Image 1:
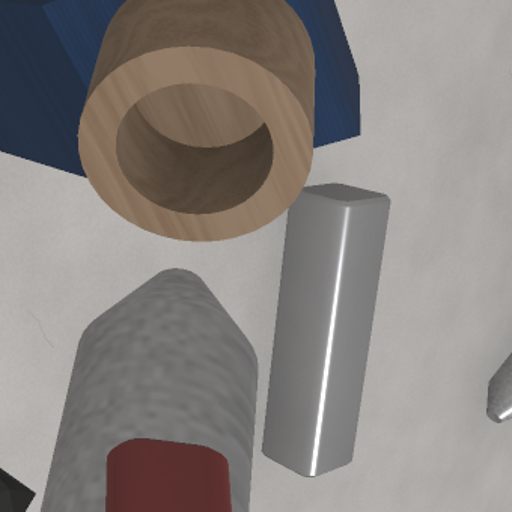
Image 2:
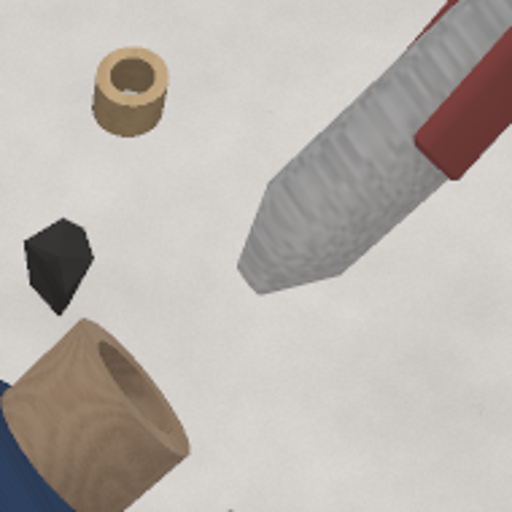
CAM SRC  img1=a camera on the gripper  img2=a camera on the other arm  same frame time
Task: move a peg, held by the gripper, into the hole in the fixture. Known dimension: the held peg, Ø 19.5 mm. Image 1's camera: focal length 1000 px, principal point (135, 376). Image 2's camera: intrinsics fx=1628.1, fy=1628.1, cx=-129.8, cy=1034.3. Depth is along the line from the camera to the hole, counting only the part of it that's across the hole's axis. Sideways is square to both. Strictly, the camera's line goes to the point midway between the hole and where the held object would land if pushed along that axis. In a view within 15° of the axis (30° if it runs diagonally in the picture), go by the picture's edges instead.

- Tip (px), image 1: (178, 289)
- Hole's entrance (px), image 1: (193, 152)
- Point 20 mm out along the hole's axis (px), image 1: (178, 255)
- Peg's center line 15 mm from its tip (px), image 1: (163, 388)
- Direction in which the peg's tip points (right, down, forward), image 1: [0.13, -0.75, 0.65]
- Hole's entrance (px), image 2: (135, 387)
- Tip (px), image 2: (248, 280)
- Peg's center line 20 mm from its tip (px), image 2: (346, 190)
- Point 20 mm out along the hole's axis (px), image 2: (224, 306)
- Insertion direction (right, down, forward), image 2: [-0.69, 0.50, 0.53]
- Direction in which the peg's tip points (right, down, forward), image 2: [-0.69, 0.50, 0.53]
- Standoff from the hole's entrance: 25.5 mm
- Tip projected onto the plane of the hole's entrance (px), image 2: (133, 385)
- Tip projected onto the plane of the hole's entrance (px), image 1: (198, 153)
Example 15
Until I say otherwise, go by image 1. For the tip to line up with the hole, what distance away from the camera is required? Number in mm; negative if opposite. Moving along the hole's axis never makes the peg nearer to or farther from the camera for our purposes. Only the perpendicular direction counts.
-0.1
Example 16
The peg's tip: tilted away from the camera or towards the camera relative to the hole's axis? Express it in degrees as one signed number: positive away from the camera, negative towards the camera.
-0.1
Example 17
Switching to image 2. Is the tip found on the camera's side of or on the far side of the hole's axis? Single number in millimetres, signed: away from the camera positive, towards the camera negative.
-0.2
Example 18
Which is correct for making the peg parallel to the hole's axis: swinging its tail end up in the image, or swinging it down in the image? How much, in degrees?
0.1 degrees down
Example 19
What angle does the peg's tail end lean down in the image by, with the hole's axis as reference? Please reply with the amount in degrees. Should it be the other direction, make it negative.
-0.1
